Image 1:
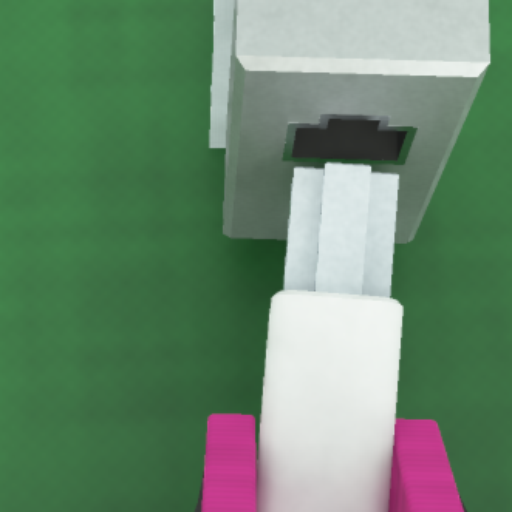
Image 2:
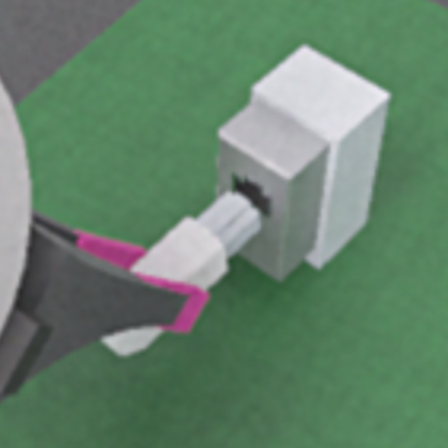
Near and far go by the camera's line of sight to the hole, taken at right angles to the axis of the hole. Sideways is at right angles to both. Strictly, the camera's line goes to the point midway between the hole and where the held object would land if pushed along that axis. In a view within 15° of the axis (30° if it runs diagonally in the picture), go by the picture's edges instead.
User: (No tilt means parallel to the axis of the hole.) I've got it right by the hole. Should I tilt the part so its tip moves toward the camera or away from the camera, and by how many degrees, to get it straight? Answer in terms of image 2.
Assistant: Tip away from the camera, 8°
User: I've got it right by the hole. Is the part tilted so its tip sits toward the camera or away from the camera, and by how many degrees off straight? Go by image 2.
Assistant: Tip toward the camera, 8°
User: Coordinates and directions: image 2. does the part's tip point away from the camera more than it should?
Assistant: no
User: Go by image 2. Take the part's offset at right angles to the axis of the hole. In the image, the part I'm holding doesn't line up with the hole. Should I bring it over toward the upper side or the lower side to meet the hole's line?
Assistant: upper
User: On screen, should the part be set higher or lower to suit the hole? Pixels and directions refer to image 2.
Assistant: higher
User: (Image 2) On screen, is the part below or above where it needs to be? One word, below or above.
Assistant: below
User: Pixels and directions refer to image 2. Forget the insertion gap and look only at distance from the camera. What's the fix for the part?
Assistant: Move it toward the camera.
